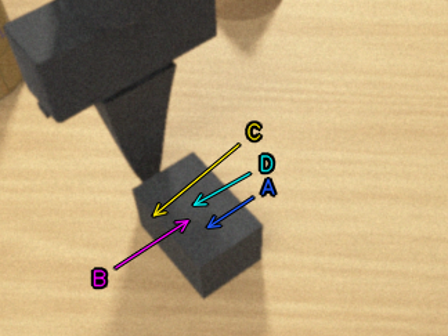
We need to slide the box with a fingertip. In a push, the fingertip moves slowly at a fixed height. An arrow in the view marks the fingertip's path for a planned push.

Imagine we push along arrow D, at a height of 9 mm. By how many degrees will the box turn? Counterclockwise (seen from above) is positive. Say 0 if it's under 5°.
28
